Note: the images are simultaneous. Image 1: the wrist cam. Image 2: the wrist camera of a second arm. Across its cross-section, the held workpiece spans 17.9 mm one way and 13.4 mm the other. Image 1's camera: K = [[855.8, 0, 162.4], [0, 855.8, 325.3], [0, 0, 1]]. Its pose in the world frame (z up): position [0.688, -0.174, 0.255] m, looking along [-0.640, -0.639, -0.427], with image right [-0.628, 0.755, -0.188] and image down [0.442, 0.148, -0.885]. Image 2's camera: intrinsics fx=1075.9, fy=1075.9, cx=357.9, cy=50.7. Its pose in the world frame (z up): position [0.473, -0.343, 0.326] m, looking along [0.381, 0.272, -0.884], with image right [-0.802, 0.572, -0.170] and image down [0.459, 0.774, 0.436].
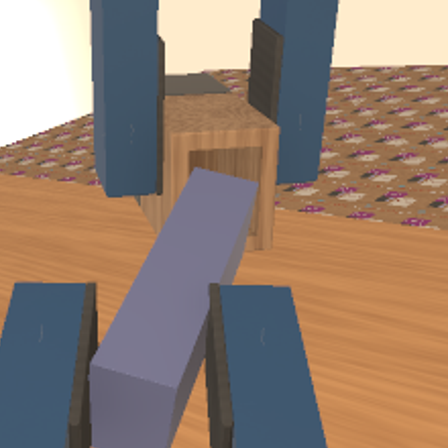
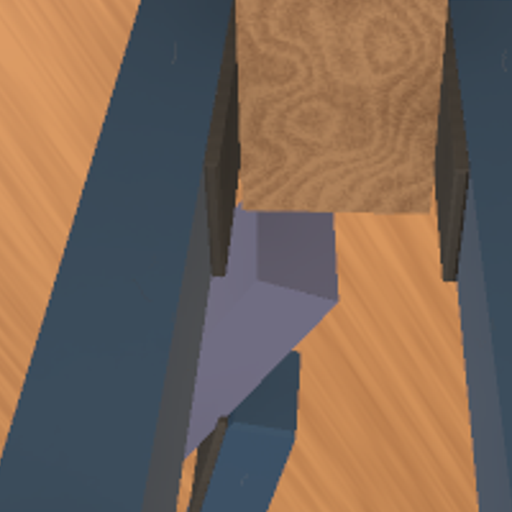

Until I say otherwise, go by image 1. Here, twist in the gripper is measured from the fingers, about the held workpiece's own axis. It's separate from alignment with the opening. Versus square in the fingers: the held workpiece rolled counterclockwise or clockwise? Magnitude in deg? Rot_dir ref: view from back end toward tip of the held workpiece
clockwise, 6 degrees
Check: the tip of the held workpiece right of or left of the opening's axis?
left
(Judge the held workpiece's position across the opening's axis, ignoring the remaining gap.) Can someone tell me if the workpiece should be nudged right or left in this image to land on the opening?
It should be nudged right.
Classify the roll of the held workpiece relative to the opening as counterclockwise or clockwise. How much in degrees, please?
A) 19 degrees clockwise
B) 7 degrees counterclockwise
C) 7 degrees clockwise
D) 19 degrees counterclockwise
C
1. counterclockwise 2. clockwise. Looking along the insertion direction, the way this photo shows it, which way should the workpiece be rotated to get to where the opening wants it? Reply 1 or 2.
1
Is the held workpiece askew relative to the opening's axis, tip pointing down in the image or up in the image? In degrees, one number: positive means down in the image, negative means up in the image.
-10
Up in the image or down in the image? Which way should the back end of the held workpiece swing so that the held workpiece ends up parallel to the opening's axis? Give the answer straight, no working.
up
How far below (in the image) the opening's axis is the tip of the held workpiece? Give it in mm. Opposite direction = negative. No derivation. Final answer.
-1.9
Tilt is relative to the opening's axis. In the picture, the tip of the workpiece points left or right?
right
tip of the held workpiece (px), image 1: (219, 212)
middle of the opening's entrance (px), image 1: (224, 194)
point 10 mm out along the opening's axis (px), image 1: (237, 209)
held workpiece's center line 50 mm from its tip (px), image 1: (152, 362)
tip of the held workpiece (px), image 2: (296, 239)
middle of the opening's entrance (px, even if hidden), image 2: (337, 148)
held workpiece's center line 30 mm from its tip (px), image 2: (212, 336)
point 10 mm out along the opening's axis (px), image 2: (336, 203)
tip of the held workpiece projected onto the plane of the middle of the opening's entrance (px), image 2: (297, 155)
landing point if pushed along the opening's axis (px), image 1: (200, 188)
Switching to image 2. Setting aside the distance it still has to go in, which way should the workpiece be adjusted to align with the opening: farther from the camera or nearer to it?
Farther
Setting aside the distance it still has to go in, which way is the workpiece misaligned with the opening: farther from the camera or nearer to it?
Nearer
